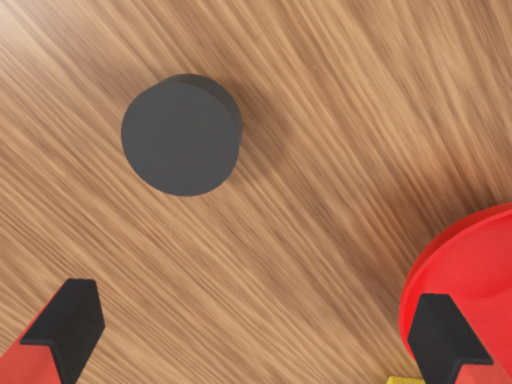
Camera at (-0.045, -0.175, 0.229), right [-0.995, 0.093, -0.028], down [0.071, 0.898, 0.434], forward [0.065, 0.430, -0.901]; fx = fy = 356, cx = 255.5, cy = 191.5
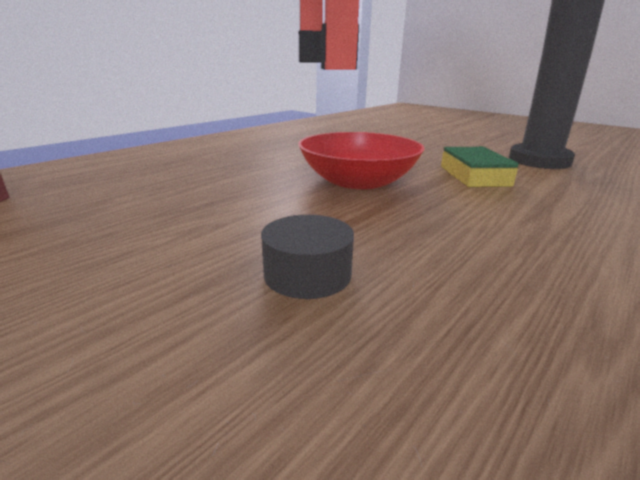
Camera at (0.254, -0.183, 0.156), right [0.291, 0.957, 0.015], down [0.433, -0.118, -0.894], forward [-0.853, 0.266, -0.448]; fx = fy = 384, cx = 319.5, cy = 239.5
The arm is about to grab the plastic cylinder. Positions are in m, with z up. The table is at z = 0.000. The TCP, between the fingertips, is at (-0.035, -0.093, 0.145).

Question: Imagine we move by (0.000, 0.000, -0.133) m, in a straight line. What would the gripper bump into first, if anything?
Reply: The plastic cylinder

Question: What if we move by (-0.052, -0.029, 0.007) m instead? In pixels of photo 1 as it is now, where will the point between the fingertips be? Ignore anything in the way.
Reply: (451, 234)
